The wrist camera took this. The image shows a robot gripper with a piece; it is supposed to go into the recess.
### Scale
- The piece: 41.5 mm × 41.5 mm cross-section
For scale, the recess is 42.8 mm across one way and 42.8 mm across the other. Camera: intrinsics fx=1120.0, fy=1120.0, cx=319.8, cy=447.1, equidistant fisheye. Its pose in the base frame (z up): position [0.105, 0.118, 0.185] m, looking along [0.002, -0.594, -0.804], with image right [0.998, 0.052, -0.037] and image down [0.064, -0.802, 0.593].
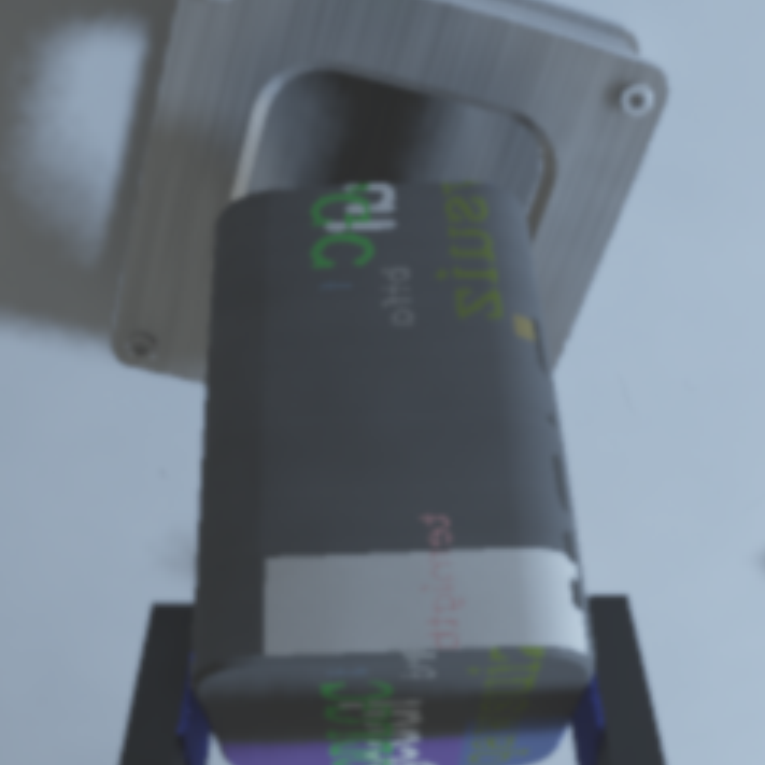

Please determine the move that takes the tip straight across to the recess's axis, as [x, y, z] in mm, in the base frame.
[1.5, 2.2, 0.0]
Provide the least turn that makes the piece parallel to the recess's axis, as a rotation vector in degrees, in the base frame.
[-20, -4, 0]
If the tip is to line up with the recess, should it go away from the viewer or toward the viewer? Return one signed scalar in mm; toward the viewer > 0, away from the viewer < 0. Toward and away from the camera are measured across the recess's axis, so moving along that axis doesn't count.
2.1
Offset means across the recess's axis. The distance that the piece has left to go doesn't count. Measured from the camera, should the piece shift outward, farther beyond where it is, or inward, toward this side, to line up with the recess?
Inward
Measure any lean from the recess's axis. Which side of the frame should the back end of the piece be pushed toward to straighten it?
Left
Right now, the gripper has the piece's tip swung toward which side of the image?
Left
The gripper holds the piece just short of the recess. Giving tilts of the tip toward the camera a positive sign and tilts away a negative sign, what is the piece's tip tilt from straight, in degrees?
+20.7°
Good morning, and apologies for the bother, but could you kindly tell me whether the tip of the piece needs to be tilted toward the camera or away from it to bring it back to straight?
Away
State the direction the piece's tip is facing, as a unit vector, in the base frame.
[-0.06, 0.35, -0.93]
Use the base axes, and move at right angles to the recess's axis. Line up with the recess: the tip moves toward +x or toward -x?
+x
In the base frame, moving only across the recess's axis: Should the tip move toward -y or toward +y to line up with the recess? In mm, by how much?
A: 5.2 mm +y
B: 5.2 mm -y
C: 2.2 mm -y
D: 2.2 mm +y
D
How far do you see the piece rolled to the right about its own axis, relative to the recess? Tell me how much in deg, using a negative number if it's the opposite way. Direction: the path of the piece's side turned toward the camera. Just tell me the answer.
-17.4
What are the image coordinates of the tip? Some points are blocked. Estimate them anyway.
[372, 286]
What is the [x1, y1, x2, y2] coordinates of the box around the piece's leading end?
[214, 180, 524, 376]
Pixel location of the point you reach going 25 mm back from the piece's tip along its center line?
[380, 433]
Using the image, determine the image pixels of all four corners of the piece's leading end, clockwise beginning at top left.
[214, 192], [524, 180], [502, 366], [247, 376]
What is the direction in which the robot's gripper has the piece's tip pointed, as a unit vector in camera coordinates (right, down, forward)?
[-0.01, -0.84, 0.54]
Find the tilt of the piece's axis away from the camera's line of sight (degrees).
48.9
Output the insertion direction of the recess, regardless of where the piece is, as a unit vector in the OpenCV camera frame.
[0.04, -0.59, 0.80]
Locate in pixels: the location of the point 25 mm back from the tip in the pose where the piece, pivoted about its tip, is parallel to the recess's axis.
[372, 383]
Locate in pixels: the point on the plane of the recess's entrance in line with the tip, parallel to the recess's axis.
[372, 235]
